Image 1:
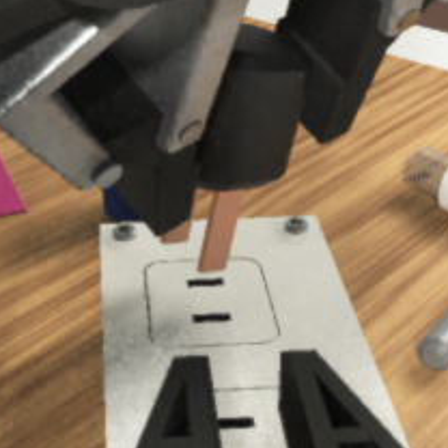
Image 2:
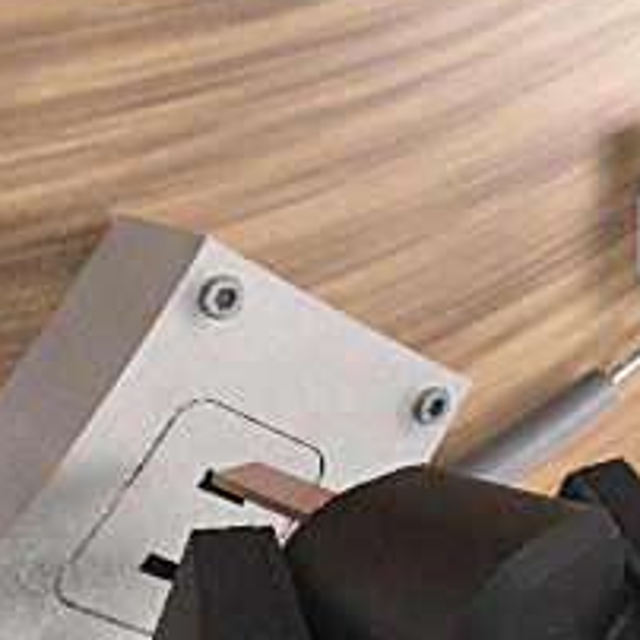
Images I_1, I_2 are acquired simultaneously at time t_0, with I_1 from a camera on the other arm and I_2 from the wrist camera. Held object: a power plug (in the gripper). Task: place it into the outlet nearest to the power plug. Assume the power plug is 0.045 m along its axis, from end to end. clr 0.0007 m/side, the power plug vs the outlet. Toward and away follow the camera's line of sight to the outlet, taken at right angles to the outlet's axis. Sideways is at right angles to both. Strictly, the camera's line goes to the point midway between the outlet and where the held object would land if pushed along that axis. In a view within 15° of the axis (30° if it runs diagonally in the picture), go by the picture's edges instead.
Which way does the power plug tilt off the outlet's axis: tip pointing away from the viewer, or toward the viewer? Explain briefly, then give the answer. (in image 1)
If it were straight, the power plug would be seen about 58° from end-on
It's seen about 65° from end-on
Its rear end leans 65 - 58 = 7° away from the viewer, so its tip points toward the viewer
=> toward
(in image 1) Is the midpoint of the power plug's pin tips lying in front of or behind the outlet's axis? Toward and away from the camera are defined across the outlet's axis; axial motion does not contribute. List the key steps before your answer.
Image 1: tip at [191, 256], outlet at [208, 299]
Image 2: tip at [226, 518], outlet at [197, 529]
Let g be the gap along the axis, d the offset away from image 1's camera, and s the offset to the right in image 1
s ≈ -3.5 mm
In image 1 it looks 8.5 mm out along the axis: 0.83 g + 0.56 d + 0.01 s = 8.5
In image 2 it looks 3.0 mm across the axis (right is positive): 0.99 d + 0.12 s = 3.0
Solving: g = 8.0 mm, d = 3.5 mm
=> behind
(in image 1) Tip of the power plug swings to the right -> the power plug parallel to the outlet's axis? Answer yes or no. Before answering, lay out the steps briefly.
Tip at [191, 256]
30 mm back along its center line: [223, 113]
If it were straight, that would be at [193, 116]
The difference has a component of 29.7 px to the right
At about 5.44 px/mm, that's 29.7 / 5.44 = 5.5 mm
Its rear end leans asin(5.5 / 30) = 11° that way, so its tip points to the left
=> yes
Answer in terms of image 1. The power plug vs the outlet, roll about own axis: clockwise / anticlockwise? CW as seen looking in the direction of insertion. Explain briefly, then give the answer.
Across its tip, its midline runs from [179, 258] to [204, 254]
Matched to the outlet, that would run from [176, 254] to [207, 258]
So it's rolled about 31° anticlockwise
=> anticlockwise
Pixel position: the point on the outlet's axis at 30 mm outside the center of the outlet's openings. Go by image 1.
[211, 165]
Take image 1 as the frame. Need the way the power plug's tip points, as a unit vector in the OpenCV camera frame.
[-0.18, 0.86, 0.48]
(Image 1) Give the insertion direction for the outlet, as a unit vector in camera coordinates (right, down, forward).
[0.01, 0.82, 0.57]
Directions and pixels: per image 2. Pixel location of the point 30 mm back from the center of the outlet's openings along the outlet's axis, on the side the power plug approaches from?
[328, 629]
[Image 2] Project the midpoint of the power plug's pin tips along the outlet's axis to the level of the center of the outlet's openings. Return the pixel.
[195, 496]
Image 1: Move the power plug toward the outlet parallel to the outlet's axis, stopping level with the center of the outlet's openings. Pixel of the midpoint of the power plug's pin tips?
[191, 289]
